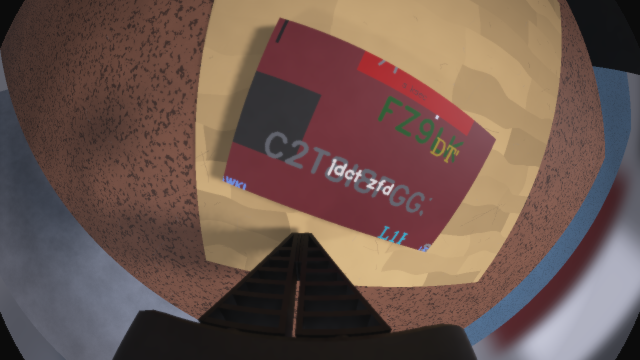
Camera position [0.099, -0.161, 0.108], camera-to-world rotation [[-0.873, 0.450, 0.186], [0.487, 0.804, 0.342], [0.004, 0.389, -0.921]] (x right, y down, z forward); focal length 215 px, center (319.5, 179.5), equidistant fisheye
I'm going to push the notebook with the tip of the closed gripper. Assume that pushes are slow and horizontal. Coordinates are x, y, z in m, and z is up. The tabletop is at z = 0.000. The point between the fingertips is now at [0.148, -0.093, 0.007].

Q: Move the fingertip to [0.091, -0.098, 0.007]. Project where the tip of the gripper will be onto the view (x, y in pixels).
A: [388, 193]

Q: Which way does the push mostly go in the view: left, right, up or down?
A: right

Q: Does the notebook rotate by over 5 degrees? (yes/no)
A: yes
